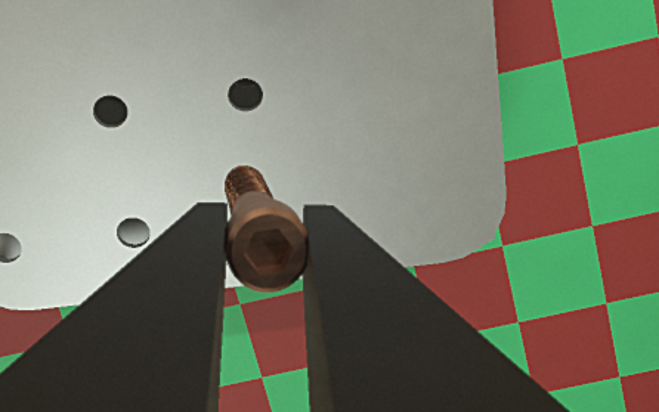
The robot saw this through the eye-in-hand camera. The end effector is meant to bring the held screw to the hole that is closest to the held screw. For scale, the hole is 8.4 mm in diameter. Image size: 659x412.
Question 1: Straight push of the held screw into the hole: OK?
No. Tilt the held screw's tail end 5° left and 15° away from the camera, pivoting on its tip. Move the held screw 1 mm left and 2 mm toward the camera. Then guide it straight in.
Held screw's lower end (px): [244, 184]
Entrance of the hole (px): [245, 95]
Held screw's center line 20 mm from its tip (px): [253, 208]
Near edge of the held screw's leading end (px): [244, 165]
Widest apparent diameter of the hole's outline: 35 px
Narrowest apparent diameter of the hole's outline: 33 px
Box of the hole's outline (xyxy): [227, 78, 263, 111]
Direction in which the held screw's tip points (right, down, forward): [-0.09, 0.00, 1.00]
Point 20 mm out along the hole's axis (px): [243, 129]
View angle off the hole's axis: 22°
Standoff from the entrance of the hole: 42 mm
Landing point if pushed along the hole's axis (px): [247, 103]
